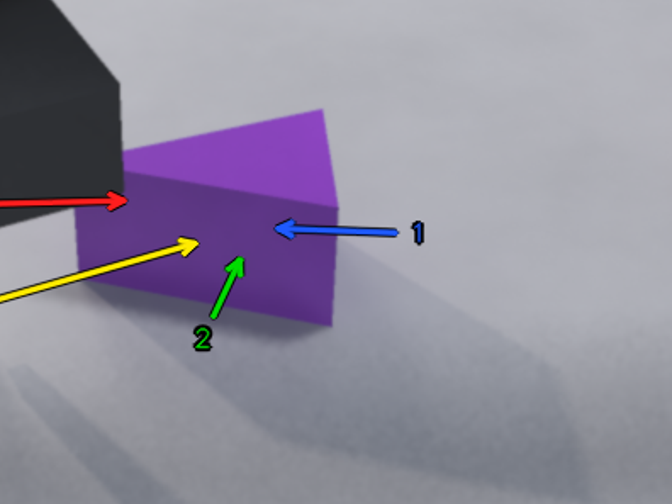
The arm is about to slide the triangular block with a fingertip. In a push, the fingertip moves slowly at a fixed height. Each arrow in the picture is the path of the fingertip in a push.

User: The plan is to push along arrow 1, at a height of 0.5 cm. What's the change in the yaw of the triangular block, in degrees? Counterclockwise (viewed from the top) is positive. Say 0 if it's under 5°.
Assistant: 25
